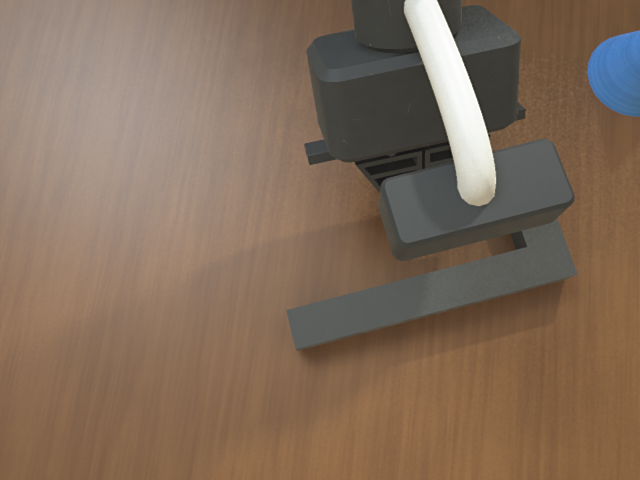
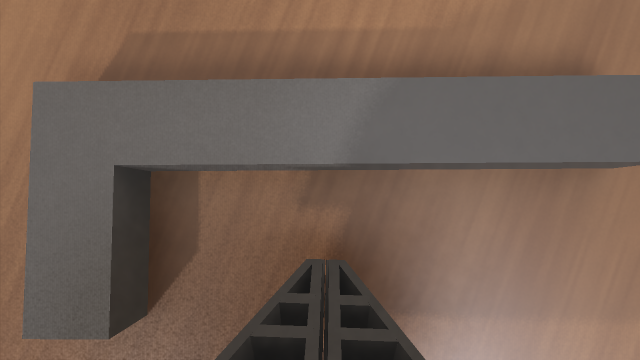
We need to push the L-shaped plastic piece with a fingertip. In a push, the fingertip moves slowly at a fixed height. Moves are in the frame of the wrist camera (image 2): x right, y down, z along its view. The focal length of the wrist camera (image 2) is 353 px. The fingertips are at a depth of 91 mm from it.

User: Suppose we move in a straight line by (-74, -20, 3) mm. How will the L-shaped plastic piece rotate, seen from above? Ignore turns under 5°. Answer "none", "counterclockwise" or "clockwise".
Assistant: clockwise

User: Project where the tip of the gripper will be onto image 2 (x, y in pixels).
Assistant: (46, 194)

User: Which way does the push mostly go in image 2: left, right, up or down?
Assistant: left

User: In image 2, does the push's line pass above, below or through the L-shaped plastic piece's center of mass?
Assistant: Below it
